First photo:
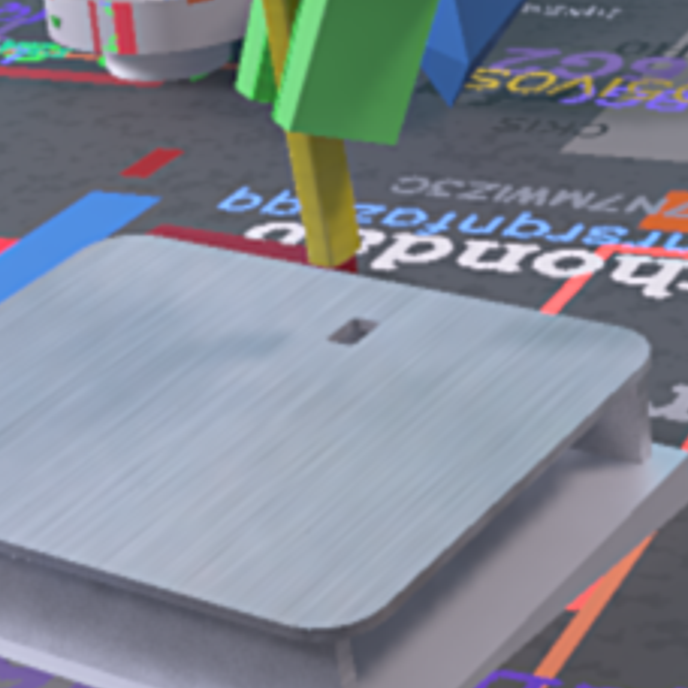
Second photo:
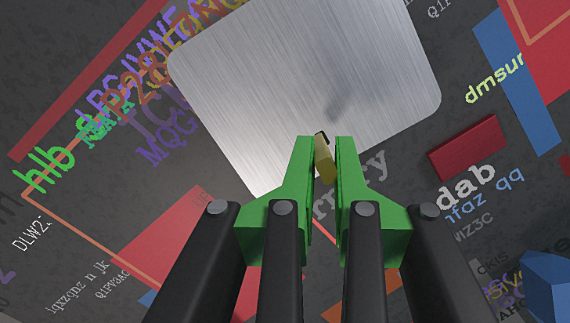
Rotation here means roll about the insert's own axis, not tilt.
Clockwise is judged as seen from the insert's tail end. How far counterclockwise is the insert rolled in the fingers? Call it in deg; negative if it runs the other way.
27
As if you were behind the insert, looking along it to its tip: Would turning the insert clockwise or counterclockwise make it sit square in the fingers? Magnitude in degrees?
Clockwise, 27°
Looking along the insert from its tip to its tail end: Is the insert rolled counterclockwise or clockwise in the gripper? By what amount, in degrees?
Clockwise, 27°
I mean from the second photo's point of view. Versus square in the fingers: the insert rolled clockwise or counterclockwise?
Counterclockwise
